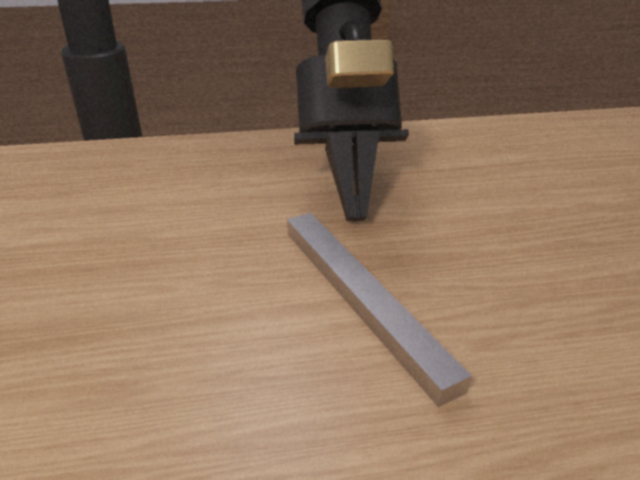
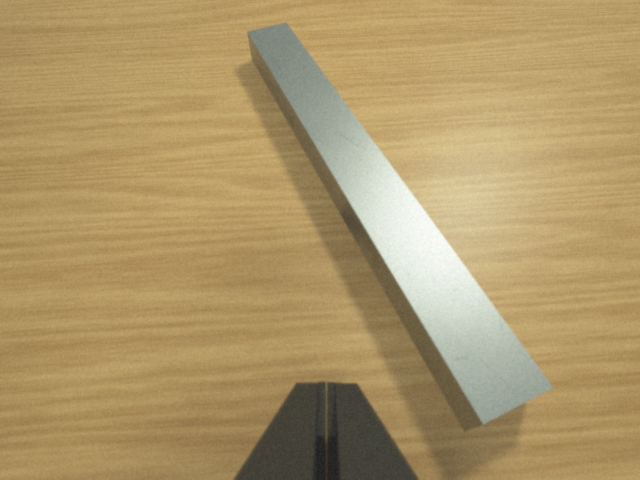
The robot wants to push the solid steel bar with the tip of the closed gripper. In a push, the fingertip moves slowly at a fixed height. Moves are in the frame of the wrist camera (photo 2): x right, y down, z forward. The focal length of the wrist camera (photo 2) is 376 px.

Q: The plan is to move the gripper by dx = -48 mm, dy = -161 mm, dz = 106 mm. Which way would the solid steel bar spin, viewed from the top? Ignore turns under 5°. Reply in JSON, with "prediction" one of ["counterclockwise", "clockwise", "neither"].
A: {"prediction": "neither"}

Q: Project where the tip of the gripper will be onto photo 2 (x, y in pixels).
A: (234, 20)

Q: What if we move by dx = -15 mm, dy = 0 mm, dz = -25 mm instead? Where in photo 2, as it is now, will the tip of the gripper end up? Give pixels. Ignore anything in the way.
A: (248, 463)

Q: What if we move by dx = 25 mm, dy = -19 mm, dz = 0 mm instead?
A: (424, 332)

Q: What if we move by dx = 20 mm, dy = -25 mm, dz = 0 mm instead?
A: (403, 307)

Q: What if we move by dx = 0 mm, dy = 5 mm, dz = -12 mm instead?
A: (327, 454)
